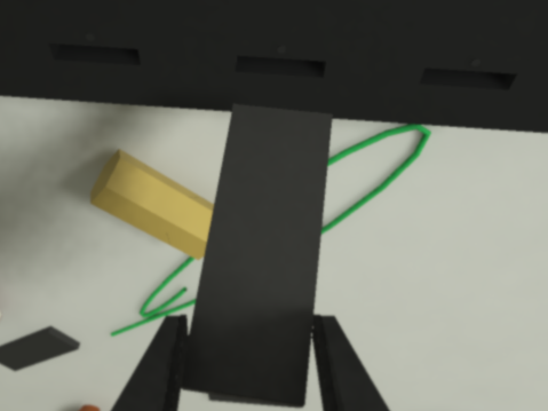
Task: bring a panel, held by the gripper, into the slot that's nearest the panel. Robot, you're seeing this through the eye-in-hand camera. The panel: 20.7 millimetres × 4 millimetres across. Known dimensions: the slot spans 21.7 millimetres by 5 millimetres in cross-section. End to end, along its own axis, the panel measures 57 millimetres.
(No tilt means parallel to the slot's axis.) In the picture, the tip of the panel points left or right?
right
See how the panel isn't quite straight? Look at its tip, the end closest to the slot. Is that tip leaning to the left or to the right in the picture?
Right
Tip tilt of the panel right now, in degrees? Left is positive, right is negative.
-4°
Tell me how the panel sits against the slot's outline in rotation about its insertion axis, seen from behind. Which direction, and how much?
Counterclockwise, 2 degrees
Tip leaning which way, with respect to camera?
Toward the camera.
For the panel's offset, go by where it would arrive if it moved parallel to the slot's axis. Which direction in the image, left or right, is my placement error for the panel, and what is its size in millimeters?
Right, 1.2 mm
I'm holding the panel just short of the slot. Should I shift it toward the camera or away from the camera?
I should shift it away from the camera.
